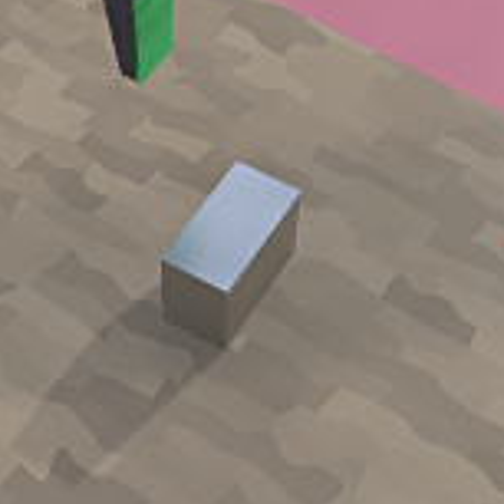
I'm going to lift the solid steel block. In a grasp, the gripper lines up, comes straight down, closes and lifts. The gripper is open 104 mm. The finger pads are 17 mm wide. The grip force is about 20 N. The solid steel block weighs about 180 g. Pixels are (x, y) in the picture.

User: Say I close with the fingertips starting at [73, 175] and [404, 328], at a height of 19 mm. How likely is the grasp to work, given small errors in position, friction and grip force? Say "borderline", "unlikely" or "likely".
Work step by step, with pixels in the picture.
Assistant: Way in: clear.
The fingers overlap it by 10 mm from their tips.
Width at the pads: 20 mm
Once gripped, the pads press on it head-on.
Weight: about 180 g
Center of mass: [231, 255], 0 mm horizontally from the middle of where it's gripped
The pads can hold that.
Answer: likely
